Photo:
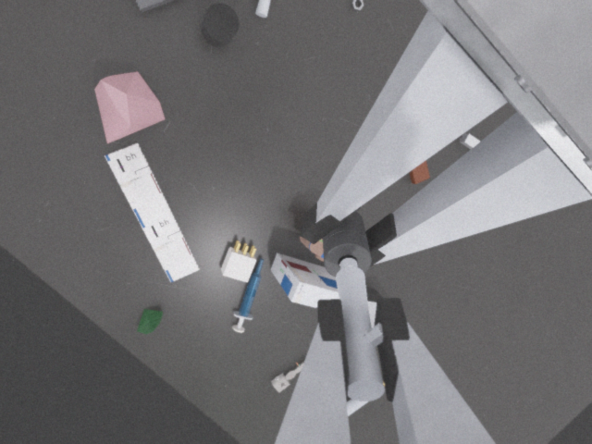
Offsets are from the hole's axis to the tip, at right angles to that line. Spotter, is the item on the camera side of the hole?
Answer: Yes
